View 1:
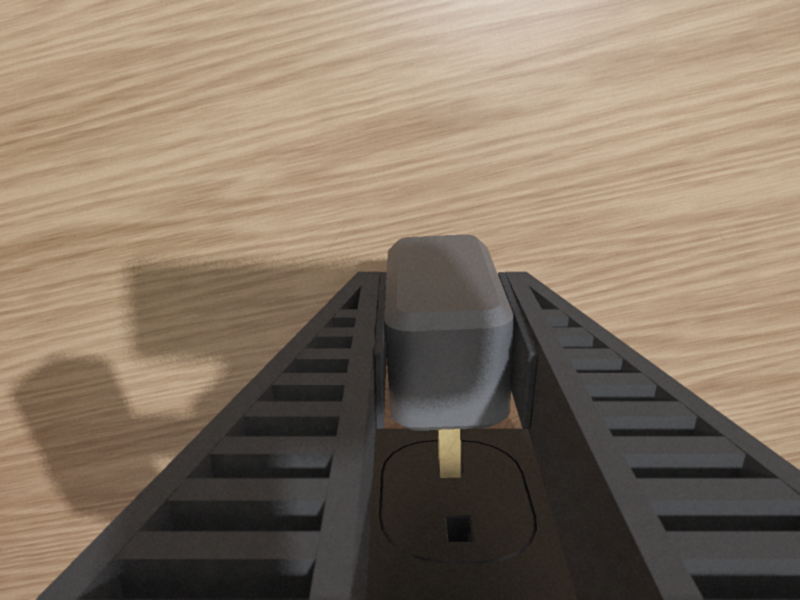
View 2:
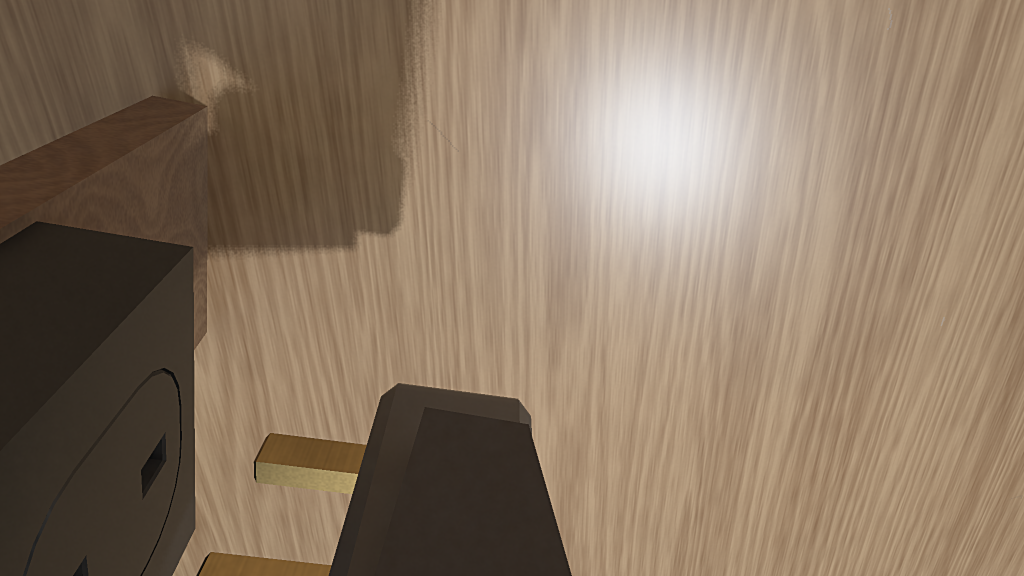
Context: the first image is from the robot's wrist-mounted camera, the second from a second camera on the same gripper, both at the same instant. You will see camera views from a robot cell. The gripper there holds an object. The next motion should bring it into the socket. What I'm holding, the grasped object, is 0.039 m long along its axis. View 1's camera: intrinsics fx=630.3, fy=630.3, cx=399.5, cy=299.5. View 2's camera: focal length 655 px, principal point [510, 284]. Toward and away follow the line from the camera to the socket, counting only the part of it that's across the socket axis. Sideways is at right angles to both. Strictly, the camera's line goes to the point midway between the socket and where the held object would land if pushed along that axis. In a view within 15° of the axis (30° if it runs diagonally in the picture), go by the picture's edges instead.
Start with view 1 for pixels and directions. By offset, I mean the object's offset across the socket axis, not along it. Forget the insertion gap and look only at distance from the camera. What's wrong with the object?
Too far from the camera.
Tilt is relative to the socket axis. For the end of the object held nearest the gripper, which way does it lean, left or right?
left
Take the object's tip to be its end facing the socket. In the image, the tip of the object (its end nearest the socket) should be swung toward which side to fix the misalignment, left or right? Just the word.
left
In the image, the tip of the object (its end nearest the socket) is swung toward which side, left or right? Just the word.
right
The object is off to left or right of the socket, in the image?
Left
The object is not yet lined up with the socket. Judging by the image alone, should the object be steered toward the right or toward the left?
Toward the right
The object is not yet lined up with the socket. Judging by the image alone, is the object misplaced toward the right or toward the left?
Toward the left
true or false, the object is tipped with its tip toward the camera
false
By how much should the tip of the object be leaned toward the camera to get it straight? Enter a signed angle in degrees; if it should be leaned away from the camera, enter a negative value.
3°
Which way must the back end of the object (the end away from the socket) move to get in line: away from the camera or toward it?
Away from the camera
